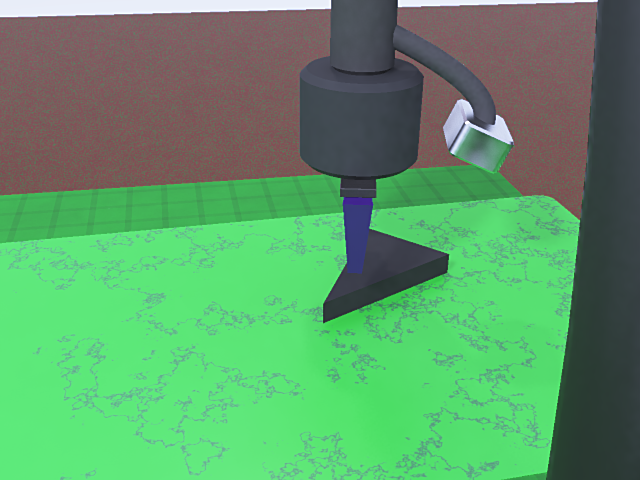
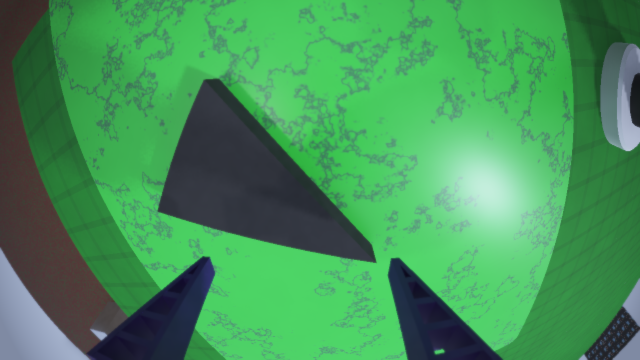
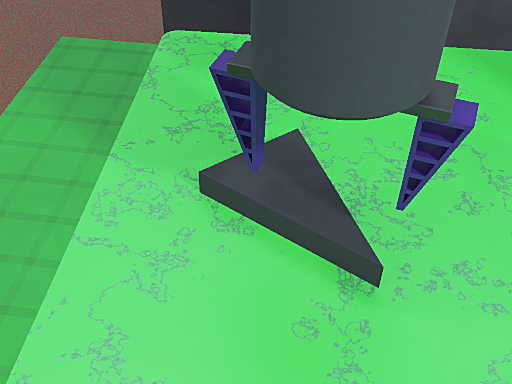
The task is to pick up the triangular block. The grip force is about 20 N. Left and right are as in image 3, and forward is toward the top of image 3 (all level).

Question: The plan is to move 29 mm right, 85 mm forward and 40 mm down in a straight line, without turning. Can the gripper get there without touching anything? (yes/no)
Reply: no
